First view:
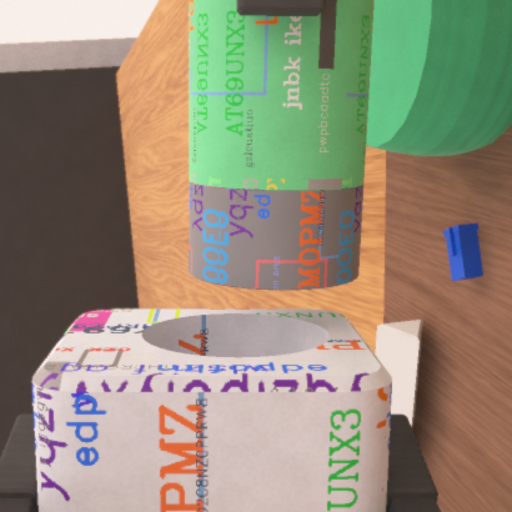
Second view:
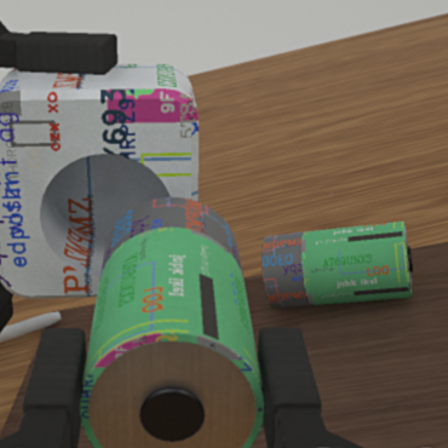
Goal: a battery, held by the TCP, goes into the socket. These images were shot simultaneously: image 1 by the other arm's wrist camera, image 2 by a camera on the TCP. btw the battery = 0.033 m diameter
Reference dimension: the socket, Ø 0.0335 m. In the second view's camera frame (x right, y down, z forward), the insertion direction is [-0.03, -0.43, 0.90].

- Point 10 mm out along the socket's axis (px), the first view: [235, 278]
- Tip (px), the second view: [171, 258]
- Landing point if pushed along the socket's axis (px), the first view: [272, 314]
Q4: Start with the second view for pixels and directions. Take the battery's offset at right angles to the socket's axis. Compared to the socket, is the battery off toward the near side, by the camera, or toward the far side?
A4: Toward the far side, 7 mm.
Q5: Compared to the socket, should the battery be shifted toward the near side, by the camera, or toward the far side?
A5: Toward the near side, 7 mm.
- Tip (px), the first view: [273, 273]
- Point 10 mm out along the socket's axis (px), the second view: [105, 233]
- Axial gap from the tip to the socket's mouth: 8 mm
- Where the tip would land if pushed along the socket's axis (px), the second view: [170, 244]
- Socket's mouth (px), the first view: [235, 333]
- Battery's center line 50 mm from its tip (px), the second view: [172, 376]
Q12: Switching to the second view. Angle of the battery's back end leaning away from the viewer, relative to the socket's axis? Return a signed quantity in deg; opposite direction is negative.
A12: 1
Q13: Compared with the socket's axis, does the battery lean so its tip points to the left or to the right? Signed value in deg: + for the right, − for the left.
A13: 2
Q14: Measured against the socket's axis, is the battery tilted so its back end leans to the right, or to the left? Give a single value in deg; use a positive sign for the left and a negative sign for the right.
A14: 2
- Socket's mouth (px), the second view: [107, 217]
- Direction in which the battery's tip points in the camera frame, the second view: [0.00, -0.44, 0.90]
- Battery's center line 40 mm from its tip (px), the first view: [279, 58]
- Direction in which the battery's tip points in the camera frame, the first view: [-0.01, 0.97, 0.26]
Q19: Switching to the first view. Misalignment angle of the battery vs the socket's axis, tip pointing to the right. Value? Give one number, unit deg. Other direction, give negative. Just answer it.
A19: -1
